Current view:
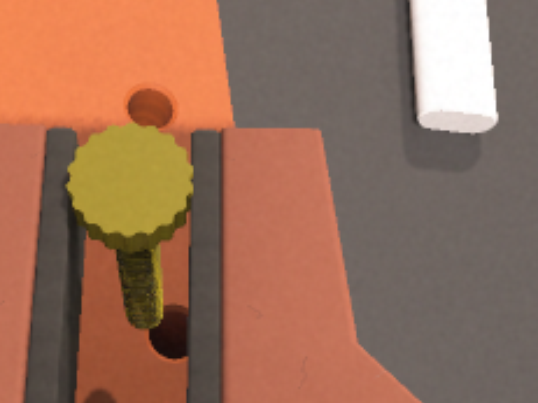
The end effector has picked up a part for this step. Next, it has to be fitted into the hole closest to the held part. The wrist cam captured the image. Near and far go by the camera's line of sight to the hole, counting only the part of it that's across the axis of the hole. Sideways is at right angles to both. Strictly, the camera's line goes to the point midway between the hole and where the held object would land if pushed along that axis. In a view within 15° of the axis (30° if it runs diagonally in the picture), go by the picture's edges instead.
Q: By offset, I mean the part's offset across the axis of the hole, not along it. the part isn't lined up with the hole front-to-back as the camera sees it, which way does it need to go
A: back, away from the camera
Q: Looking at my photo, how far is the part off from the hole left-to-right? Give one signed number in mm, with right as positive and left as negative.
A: -3.9 mm
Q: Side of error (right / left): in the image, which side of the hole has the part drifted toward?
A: Left
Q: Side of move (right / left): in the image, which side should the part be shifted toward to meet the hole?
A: Right
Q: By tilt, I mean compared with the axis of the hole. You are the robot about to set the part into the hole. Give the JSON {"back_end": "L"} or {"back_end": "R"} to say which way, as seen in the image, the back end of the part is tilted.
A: {"back_end": "L"}
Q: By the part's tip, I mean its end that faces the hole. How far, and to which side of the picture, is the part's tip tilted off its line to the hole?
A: 10° to the right
